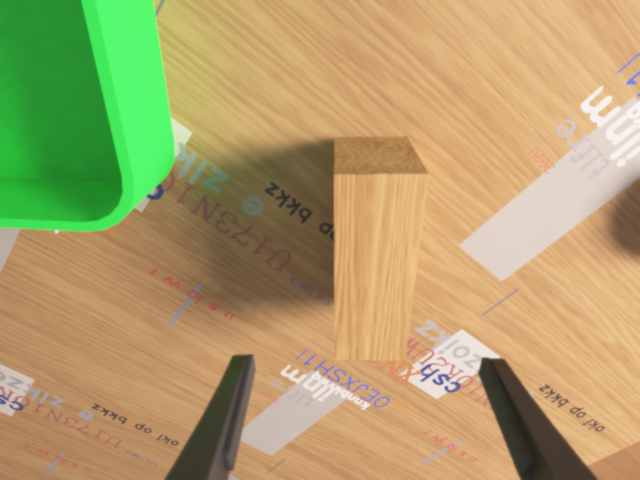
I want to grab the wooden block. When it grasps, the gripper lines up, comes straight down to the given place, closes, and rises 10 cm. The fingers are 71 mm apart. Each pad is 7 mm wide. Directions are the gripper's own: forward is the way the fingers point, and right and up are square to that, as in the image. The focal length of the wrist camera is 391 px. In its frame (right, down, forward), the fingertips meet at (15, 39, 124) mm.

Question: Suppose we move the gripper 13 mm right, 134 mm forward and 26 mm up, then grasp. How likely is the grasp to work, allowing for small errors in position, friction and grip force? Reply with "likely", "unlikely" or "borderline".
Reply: borderline

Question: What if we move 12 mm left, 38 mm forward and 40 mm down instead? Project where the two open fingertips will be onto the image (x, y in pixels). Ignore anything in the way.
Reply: (251, 358) and (407, 360)

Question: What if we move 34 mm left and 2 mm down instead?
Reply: (151, 363) and (369, 366)

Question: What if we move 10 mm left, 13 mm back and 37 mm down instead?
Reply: (230, 466) and (441, 471)

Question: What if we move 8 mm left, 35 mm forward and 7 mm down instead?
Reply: (251, 307) and (427, 308)

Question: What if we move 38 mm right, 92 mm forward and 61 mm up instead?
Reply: (363, 103) and (526, 101)

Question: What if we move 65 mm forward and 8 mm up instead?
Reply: (278, 239) and (436, 239)

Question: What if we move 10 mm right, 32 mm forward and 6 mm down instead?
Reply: (295, 310) and (475, 312)
